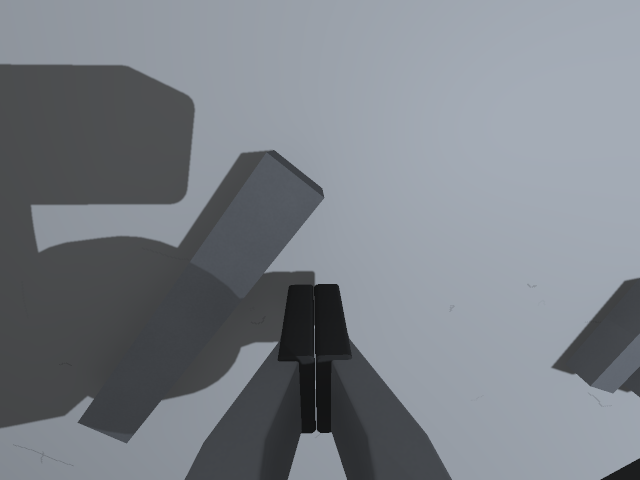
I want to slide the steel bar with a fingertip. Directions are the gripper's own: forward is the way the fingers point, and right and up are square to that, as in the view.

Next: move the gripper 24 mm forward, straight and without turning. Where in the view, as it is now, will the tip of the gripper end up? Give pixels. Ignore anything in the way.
(313, 282)

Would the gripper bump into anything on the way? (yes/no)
yes
